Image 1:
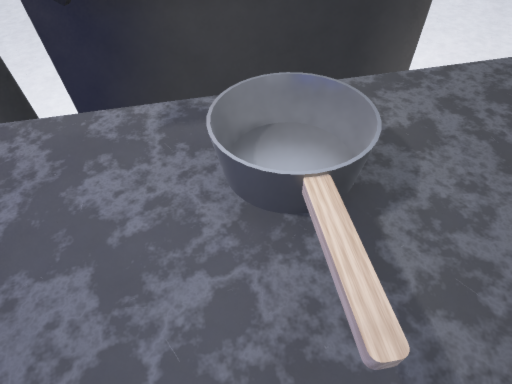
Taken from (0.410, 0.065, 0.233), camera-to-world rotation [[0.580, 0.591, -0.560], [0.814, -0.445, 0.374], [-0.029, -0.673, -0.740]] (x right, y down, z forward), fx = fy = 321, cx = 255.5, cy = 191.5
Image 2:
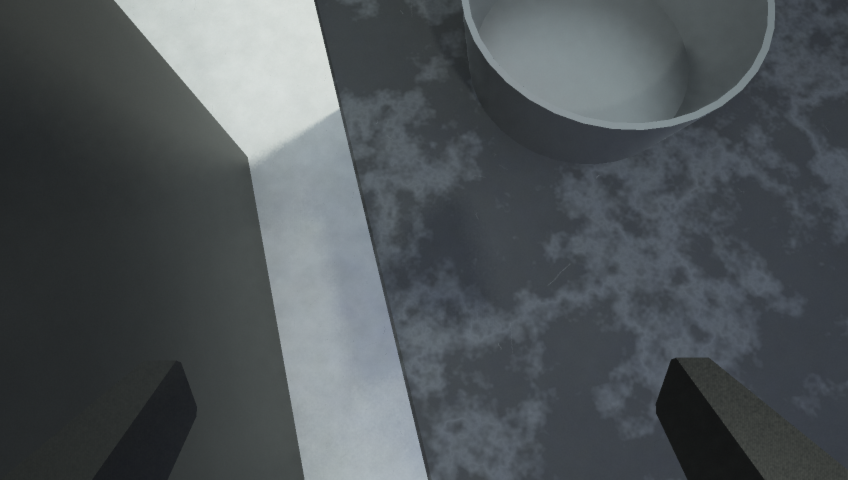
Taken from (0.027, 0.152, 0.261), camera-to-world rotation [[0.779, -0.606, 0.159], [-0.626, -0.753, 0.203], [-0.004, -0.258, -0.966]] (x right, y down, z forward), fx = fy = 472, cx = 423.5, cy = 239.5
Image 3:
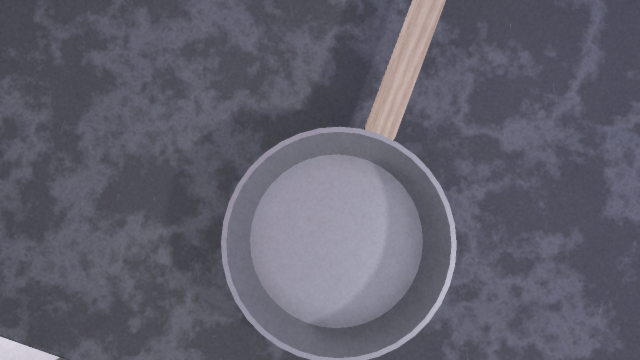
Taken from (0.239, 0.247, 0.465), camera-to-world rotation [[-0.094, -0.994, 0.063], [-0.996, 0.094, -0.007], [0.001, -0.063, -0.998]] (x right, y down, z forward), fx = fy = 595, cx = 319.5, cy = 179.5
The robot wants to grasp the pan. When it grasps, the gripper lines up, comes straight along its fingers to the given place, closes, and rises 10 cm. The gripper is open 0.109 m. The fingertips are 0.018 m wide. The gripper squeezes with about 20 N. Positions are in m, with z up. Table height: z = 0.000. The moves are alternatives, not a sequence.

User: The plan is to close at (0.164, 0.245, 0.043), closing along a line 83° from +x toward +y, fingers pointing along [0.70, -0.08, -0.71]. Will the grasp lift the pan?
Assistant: No.

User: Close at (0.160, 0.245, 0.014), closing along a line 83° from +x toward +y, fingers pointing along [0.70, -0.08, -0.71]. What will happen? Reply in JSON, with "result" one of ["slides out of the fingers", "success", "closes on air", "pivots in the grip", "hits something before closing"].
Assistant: {"result": "slides out of the fingers"}

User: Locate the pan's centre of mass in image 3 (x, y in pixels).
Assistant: (340, 231)
